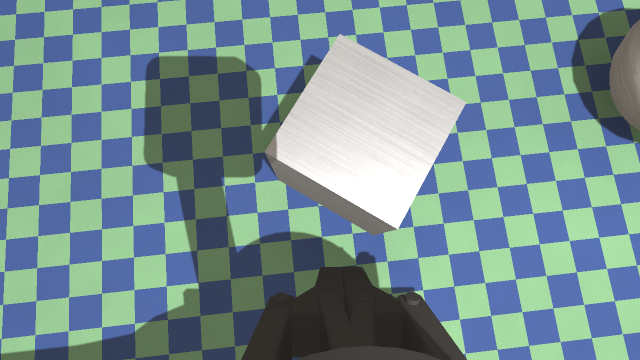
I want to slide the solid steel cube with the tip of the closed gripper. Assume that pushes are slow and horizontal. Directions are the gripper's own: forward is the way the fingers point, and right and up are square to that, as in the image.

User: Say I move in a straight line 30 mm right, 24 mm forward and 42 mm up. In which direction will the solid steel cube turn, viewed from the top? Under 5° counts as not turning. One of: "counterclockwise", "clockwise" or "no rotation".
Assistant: counterclockwise

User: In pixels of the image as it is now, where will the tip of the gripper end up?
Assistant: [415, 159]

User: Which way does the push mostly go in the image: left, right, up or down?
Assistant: up

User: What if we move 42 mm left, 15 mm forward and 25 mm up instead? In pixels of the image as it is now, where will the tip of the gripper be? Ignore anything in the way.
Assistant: [231, 208]

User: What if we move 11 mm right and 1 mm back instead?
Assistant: [371, 287]

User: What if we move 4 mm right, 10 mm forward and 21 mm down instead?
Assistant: [348, 314]
